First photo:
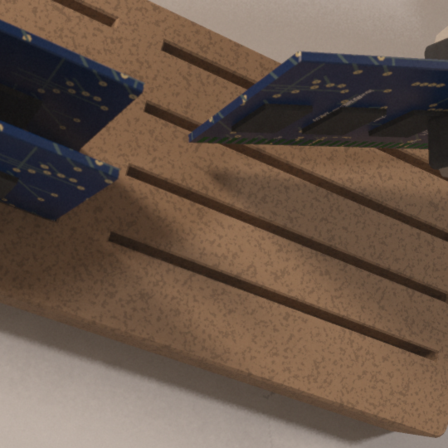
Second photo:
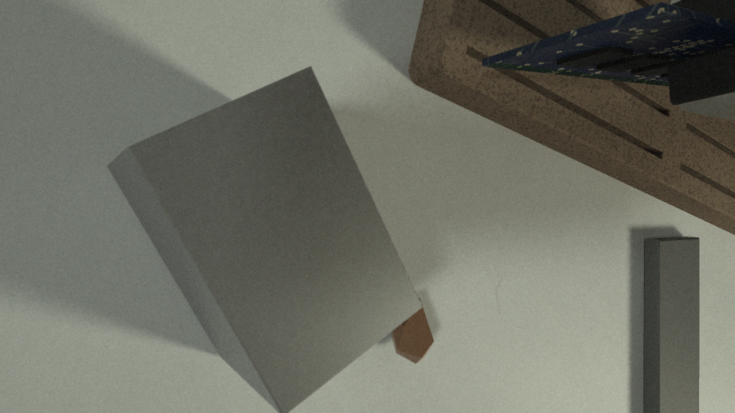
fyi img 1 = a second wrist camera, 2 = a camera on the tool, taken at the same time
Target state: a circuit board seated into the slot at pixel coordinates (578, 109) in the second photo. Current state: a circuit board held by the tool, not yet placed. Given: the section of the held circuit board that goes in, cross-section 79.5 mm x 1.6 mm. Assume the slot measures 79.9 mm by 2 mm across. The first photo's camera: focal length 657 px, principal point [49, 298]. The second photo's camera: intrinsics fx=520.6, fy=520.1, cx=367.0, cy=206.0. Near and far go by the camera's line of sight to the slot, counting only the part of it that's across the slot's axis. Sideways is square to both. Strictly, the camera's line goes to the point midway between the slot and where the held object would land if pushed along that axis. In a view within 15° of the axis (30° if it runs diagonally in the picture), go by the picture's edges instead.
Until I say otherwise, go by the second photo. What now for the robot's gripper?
Tilt the circuit board's back end 3.8° to the near side, pivoting on its leading end. Roll it 19.2° clockwise, as seen from its back end. Shift the circuit board 7.7 mm toward the bottom of the picture and 2.3 mm to the far side. Then push it straight in.
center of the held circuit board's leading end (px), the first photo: [368, 144]
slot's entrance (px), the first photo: [327, 120]
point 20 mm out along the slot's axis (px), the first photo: [401, 84]
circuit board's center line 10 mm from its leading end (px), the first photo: [405, 128]
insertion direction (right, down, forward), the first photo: [-0.28, 0.07, 0.96]
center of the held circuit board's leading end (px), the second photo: [592, 75]
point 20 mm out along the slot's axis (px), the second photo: [651, 95]
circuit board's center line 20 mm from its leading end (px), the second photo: [676, 56]
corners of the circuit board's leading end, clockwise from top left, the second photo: [487, 59], [668, 81], [668, 86], [487, 67]
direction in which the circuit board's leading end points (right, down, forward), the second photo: [-0.56, 0.00, 0.83]
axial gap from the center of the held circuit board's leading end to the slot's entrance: 7.3 mm
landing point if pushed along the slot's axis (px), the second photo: [568, 81]
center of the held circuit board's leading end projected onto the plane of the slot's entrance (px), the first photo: [343, 154]
